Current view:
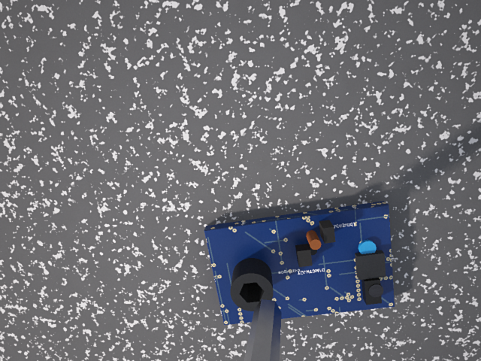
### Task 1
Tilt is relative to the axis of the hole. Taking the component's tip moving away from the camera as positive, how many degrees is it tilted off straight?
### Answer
5°

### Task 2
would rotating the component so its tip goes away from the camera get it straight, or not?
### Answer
no

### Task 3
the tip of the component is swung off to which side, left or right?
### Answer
right

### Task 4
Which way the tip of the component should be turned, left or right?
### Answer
It should be turned to the left.

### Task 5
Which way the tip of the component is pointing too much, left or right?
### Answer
It points too much to the right.

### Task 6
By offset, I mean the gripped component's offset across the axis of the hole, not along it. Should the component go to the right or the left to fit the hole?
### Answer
It should go to the left.

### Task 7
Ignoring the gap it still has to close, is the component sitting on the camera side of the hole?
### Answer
Yes

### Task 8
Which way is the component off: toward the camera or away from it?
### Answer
Toward the camera, 3.5 mm.

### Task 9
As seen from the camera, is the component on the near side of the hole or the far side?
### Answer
near

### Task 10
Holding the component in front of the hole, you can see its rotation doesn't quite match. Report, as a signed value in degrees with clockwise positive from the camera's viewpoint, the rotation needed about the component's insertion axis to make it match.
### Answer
-10 degrees

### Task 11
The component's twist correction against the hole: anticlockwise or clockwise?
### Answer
The twist correction is anticlockwise.
